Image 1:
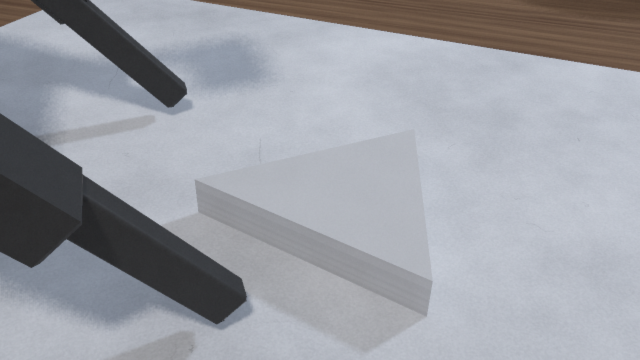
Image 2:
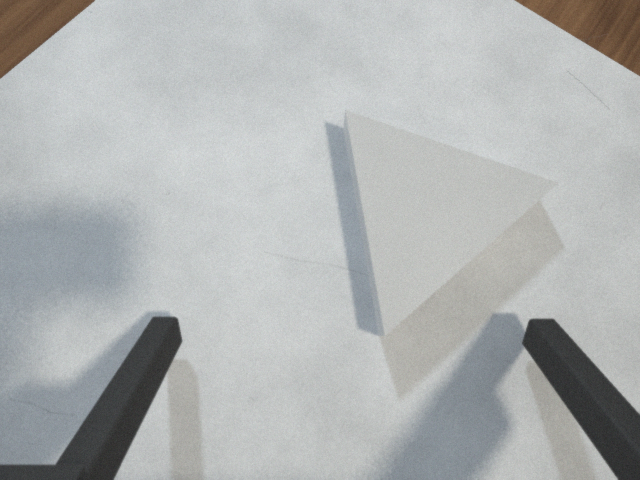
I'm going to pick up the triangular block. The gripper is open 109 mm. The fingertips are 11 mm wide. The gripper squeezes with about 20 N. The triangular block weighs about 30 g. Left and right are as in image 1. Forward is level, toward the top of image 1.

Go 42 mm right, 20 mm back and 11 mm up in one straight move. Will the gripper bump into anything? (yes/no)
no
